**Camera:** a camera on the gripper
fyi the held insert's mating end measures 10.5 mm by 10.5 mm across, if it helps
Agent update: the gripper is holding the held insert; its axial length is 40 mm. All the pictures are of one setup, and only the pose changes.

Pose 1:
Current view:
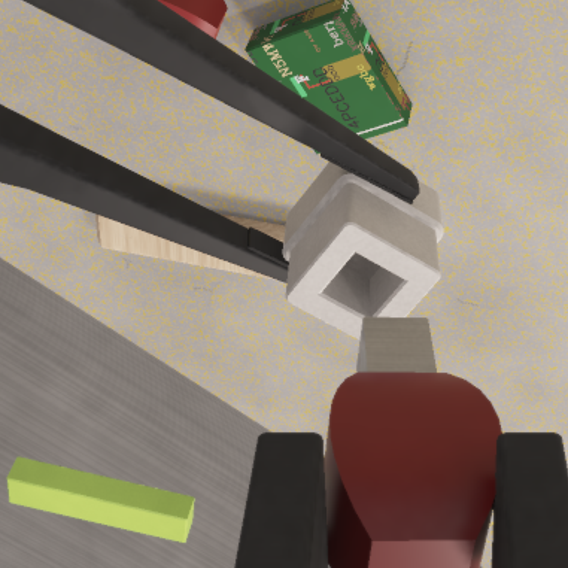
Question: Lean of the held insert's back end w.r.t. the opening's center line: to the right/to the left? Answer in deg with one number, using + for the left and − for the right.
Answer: -3.6
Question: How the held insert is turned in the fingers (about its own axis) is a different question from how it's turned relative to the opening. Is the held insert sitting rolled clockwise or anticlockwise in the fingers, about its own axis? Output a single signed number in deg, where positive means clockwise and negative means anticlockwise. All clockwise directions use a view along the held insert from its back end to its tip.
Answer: 6.9
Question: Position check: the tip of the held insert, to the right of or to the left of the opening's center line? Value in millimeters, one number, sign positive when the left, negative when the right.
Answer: -4.8
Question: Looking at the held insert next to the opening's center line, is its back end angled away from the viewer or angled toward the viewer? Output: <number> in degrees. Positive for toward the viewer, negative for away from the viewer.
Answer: -2.6
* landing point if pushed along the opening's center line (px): (388, 256)
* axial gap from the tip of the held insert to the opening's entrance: 22.1 mm

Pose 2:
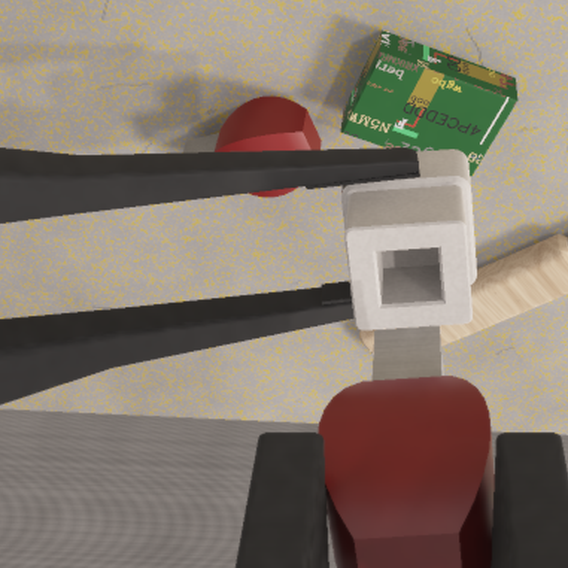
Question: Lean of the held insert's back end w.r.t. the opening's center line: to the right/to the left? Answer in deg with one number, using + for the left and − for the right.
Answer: -0.4
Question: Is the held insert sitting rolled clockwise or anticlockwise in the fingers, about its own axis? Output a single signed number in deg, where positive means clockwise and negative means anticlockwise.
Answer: -4.8
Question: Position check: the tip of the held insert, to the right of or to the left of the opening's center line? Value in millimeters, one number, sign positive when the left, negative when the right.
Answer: -0.2
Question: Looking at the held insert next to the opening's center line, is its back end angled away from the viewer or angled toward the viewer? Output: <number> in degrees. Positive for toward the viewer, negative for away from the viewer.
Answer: -3.0
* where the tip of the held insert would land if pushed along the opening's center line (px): (410, 291)
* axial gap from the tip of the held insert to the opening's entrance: 17.2 mm

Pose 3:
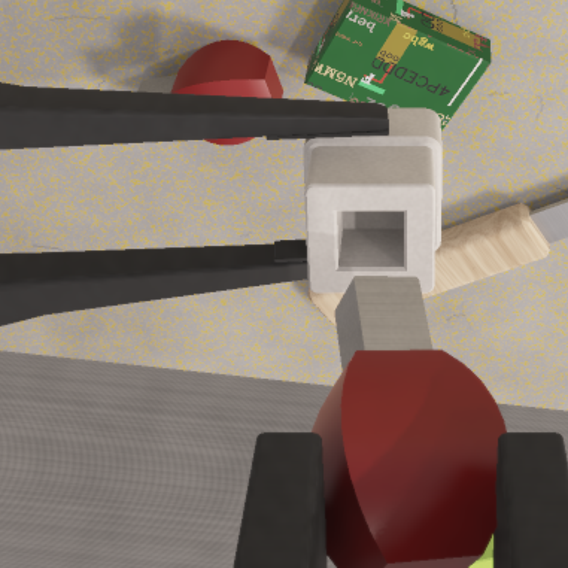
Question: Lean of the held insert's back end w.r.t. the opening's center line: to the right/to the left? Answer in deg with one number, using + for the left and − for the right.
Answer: -11.3
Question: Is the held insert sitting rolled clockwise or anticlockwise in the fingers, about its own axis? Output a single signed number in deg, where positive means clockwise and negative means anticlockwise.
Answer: 19.5
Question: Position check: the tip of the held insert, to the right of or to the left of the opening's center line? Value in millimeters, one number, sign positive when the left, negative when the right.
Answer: -1.3
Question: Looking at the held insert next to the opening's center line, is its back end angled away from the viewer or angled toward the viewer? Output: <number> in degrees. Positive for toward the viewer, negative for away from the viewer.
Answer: -25.8
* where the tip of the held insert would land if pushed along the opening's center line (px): (378, 244)
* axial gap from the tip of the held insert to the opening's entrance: 12.9 mm

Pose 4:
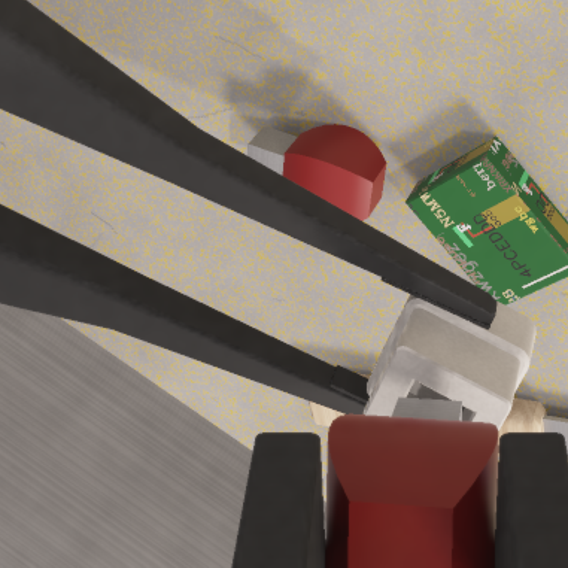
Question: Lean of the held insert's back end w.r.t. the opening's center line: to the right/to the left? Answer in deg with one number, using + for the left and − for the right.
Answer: -1.5
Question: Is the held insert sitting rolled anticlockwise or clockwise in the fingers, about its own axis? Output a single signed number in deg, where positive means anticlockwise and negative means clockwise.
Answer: -1.3
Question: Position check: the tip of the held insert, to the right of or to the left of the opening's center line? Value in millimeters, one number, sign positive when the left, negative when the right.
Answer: -0.3
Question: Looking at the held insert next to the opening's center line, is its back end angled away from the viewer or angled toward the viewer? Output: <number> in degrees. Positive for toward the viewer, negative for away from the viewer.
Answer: 16.7
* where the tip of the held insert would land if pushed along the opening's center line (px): (436, 410)
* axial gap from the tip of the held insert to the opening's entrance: 5.3 mm

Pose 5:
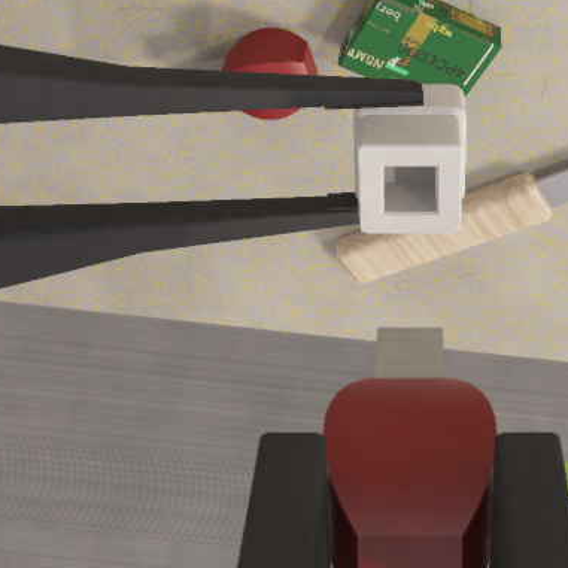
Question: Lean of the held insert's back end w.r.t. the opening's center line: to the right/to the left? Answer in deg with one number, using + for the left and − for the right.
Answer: 0.0
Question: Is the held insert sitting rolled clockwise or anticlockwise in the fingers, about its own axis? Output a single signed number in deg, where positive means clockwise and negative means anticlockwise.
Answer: 0.0
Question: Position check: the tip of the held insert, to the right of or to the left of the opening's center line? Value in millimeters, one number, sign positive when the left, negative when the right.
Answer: 0.0
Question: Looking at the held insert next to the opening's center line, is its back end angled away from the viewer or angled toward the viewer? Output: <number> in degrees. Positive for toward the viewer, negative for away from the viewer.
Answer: 0.0
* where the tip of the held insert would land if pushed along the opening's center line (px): (409, 190)
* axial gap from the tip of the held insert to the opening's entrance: 49.4 mm

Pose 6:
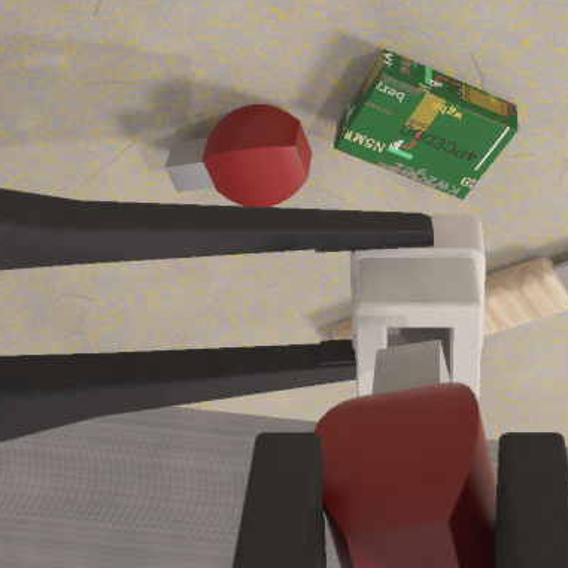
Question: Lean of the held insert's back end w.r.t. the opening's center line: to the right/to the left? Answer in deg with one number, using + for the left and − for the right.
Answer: 2.0
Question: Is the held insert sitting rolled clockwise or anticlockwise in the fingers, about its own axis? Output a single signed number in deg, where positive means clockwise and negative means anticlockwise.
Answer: -12.0
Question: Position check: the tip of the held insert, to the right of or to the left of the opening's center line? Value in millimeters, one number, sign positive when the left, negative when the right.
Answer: 0.5
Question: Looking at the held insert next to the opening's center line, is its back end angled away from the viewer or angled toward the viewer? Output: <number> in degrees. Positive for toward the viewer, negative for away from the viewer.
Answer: 6.1
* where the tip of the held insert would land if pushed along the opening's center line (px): (414, 340)
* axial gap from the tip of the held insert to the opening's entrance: 7.4 mm

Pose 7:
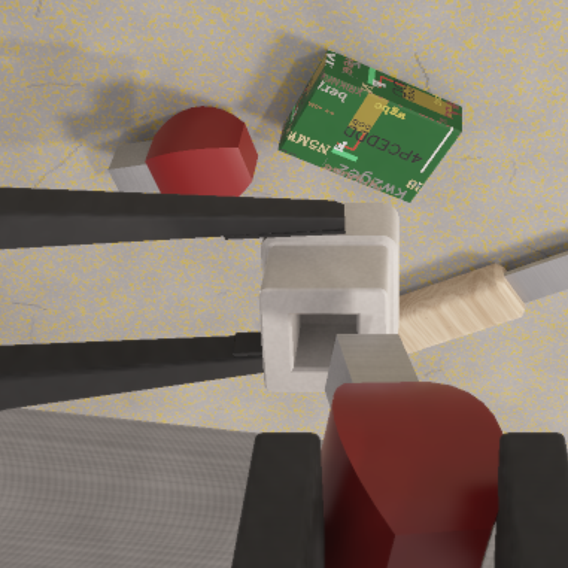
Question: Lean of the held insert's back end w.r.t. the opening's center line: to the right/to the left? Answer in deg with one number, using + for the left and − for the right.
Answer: -16.1
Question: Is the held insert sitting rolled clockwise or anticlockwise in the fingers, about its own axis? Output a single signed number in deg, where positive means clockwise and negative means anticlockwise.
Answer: 12.3
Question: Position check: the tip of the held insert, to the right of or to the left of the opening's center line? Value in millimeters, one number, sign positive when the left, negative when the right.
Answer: -6.2
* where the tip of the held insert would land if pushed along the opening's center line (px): (362, 332)
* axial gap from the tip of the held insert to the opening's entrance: 7.0 mm
